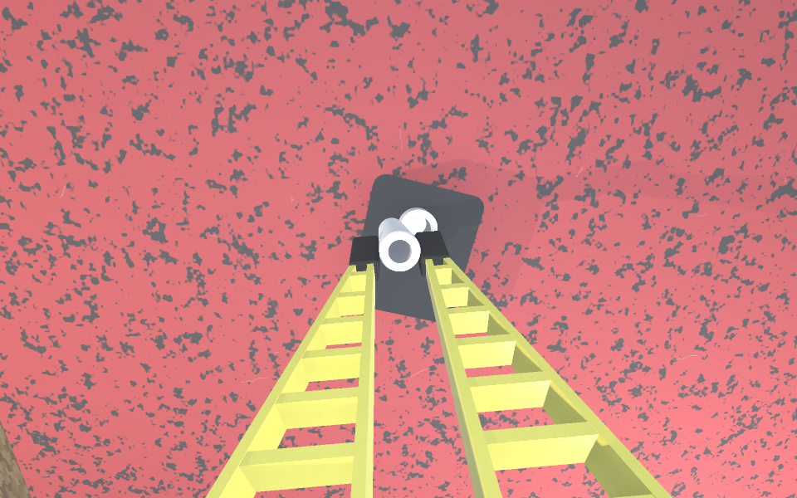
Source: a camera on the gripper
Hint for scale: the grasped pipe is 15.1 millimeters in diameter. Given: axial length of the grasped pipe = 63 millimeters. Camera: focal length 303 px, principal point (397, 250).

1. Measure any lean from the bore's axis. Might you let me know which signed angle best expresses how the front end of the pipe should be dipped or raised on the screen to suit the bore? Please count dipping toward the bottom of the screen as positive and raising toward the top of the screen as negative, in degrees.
-3°
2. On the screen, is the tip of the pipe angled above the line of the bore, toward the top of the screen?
No
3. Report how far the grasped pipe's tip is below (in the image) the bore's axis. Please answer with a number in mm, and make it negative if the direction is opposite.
-0.5
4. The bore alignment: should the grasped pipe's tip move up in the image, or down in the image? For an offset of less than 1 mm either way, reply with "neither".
neither
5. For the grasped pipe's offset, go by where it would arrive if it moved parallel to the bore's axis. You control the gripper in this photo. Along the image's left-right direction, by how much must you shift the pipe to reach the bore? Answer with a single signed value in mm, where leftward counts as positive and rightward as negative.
-15.9 mm
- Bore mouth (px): (418, 229)
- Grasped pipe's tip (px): (391, 231)
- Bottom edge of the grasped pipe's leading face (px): (391, 244)
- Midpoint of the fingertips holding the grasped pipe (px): (397, 242)
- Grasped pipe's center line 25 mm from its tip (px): (394, 237)
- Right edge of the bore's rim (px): (431, 229)
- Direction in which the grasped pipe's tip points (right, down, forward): [-0.07, -0.18, 0.98]
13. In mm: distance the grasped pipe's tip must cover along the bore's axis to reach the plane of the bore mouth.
Unclear from nearly end-on: roughly 4 to 23 mm. A look from the side would settle it.
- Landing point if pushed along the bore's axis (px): (391, 228)
